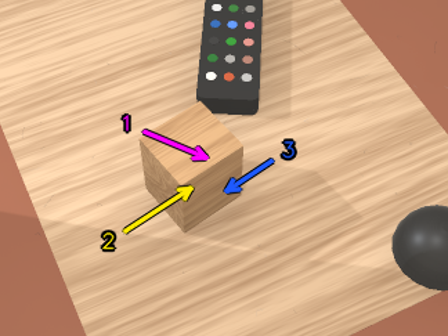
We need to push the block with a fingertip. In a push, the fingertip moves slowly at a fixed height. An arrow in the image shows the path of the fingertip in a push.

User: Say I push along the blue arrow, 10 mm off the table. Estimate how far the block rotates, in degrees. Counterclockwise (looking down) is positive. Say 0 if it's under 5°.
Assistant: -9

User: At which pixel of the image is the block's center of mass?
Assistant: (192, 168)

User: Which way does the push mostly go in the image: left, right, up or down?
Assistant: left

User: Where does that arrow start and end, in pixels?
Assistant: From (271, 160) to (227, 190)
